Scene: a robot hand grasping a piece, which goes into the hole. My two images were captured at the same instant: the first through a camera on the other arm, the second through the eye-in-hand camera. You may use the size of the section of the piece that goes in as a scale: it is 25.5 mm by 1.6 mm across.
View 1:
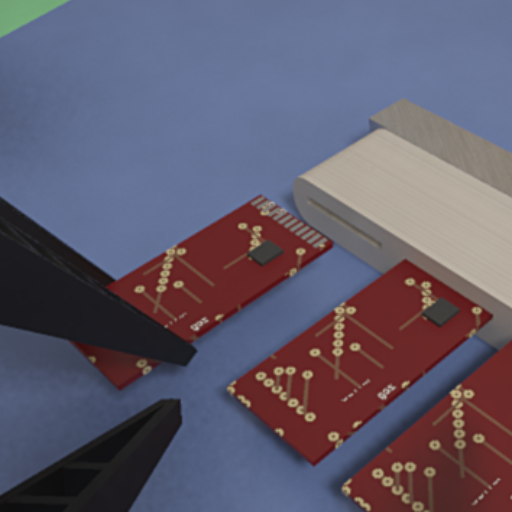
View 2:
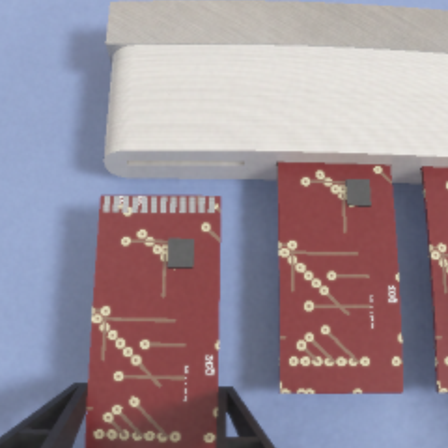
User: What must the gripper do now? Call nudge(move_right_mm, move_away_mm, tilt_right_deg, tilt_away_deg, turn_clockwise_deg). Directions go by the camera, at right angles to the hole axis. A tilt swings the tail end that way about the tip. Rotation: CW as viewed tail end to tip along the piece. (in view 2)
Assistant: nudge(5.1, 3.9, 0, 0, 0)
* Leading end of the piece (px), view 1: (296, 219)
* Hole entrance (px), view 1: (343, 222)
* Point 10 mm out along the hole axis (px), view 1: (311, 242)
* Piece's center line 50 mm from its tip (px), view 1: (110, 337)
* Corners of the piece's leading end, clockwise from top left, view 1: (261, 193), (333, 241), (334, 247), (262, 199)
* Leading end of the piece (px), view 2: (160, 196)
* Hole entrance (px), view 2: (185, 162)
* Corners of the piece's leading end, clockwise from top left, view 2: (100, 194), (221, 195), (221, 198), (101, 197)
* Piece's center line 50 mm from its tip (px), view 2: (150, 437)
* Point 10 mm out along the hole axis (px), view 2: (184, 204)
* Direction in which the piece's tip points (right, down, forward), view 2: [0.03, -0.96, 0.28]
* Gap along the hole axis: 10 mm
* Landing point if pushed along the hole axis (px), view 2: (162, 154)
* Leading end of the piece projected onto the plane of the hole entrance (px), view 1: (328, 199)
